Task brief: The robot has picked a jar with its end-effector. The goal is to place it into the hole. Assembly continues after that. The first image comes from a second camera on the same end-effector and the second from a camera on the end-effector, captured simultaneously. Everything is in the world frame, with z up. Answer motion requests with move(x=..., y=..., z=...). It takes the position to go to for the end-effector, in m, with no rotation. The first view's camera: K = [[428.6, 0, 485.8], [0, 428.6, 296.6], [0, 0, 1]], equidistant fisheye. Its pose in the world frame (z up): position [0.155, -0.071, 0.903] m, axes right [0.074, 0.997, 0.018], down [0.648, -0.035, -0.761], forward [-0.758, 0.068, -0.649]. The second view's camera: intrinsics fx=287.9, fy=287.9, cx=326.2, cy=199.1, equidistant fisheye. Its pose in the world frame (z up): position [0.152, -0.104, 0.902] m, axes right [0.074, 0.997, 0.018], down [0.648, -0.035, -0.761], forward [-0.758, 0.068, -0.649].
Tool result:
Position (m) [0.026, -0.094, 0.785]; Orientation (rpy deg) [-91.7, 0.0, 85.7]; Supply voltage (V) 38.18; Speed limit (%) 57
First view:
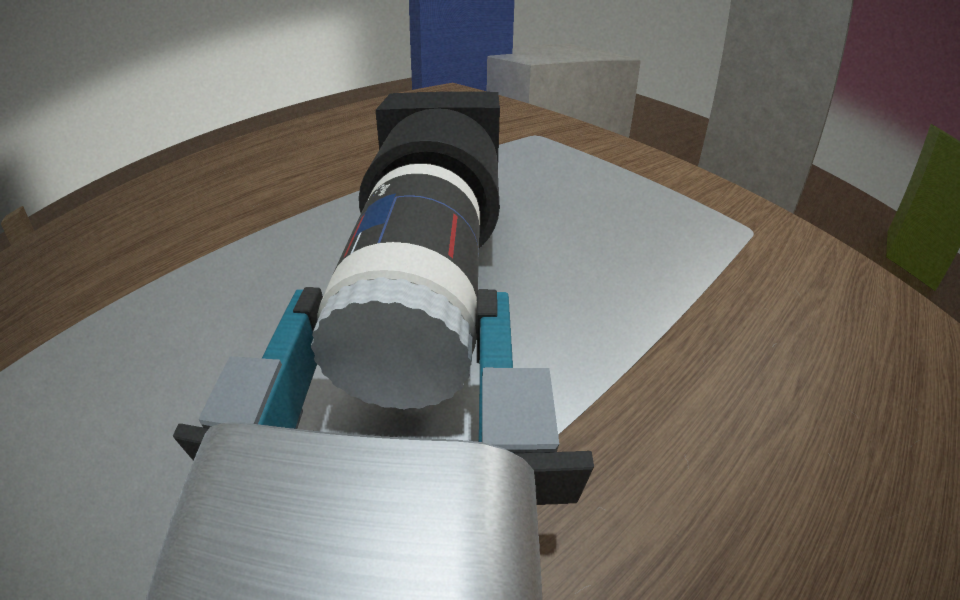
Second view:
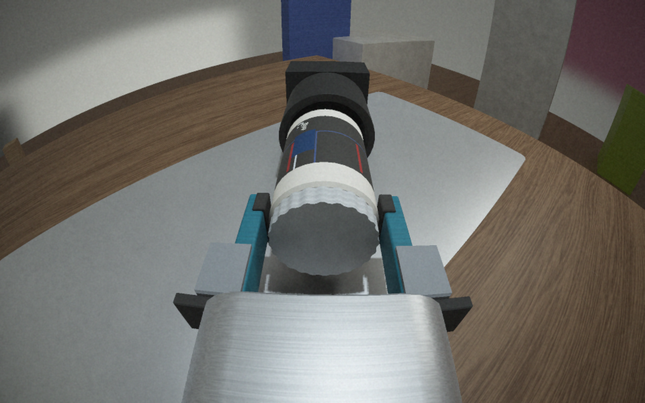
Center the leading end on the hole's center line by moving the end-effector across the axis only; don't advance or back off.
move(x=0.026, y=-0.092, z=0.785)
